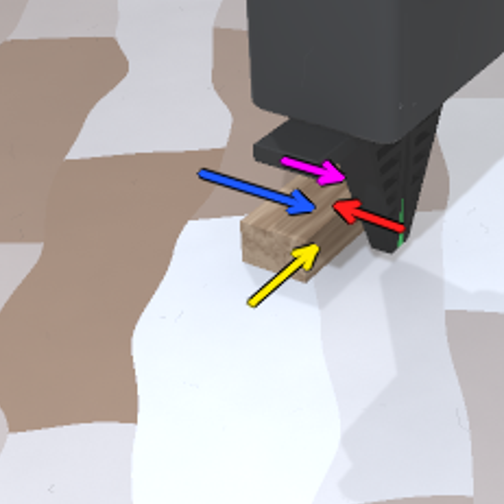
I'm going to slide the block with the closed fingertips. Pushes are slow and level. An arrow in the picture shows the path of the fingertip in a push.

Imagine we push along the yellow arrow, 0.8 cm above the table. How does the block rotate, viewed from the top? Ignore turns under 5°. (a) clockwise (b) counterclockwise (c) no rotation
b
